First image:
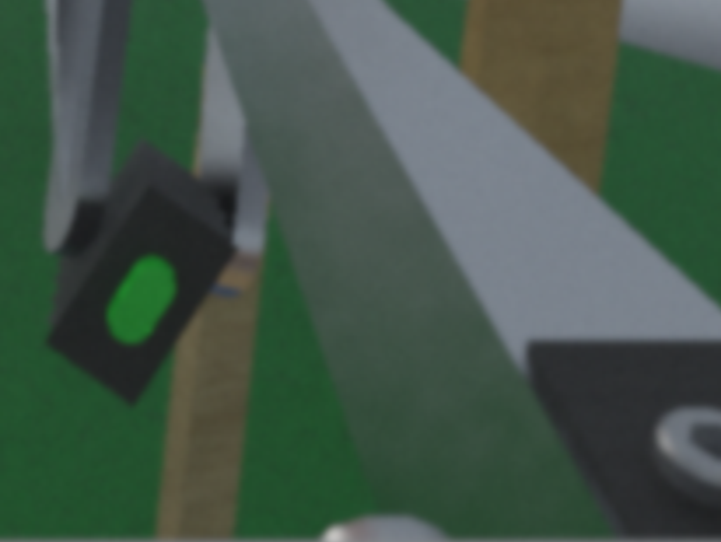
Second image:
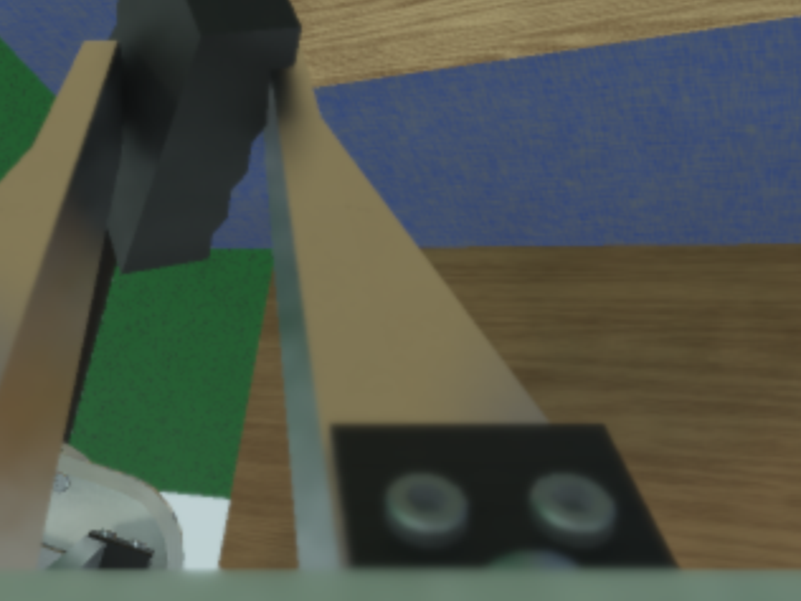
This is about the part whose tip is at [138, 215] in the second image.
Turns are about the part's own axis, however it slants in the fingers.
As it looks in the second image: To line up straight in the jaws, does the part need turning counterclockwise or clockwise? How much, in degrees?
clockwise, 18.6°

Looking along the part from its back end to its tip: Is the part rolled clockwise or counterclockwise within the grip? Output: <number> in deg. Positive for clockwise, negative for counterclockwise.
-18.6

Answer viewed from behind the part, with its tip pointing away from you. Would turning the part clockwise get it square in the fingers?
yes
